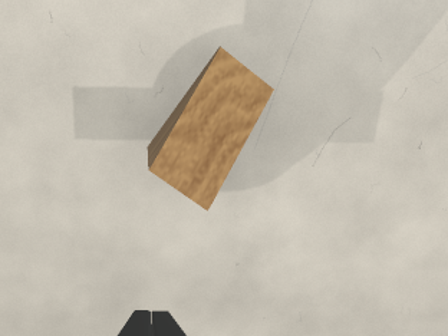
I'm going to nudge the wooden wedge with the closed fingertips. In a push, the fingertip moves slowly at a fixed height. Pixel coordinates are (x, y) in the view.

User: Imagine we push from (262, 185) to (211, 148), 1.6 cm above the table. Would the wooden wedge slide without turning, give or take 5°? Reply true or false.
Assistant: true
